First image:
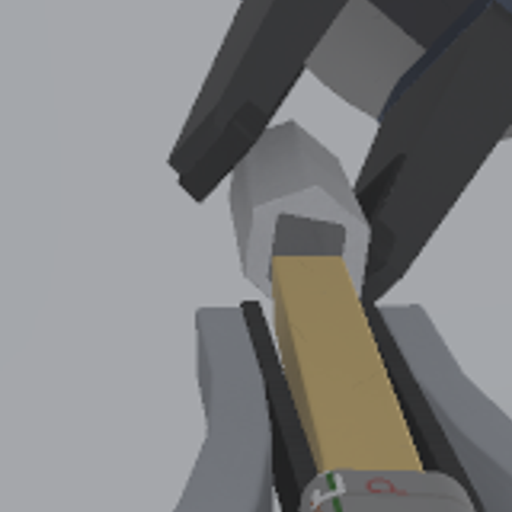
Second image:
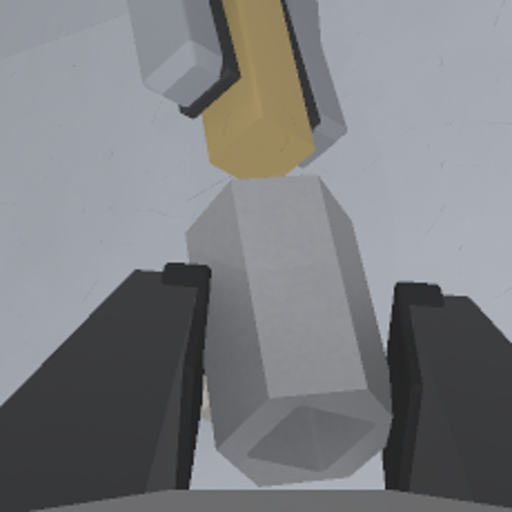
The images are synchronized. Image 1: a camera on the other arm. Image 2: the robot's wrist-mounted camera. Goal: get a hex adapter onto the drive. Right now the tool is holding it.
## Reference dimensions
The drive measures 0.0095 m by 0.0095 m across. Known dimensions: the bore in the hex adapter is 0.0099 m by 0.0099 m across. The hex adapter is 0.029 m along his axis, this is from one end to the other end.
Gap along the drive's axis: 11.8 mm
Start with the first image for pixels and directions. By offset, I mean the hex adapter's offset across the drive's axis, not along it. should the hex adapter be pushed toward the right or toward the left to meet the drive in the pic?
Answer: toward the left
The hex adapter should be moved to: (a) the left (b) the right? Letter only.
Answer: a
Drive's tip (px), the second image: [262, 155]
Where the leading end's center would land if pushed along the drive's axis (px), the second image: [254, 150]
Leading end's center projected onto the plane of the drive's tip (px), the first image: [319, 292]
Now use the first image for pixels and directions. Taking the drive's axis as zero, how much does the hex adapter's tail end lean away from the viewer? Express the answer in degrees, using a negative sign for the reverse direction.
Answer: 0
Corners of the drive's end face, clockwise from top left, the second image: [206, 161], [261, 115], [317, 149], [263, 192]
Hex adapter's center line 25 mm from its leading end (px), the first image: [285, 186]
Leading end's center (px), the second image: [269, 225]
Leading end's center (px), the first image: [307, 253]
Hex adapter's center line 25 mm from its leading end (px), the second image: [305, 409]
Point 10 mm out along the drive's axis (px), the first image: [299, 259]
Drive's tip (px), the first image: [308, 292]
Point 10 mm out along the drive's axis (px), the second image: [275, 217]
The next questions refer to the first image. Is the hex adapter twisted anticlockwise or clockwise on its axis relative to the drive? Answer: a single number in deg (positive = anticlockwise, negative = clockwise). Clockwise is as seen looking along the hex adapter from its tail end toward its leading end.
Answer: +10
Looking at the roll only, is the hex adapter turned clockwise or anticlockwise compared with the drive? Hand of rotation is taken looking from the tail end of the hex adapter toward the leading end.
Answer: Anticlockwise
